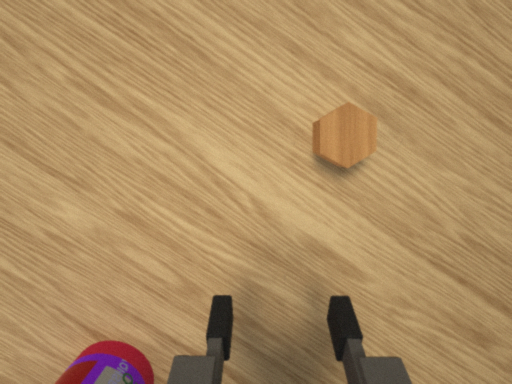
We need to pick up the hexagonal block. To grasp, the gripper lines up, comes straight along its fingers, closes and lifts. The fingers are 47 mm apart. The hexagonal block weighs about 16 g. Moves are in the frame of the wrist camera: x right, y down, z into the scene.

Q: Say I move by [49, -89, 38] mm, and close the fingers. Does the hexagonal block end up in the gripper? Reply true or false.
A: true
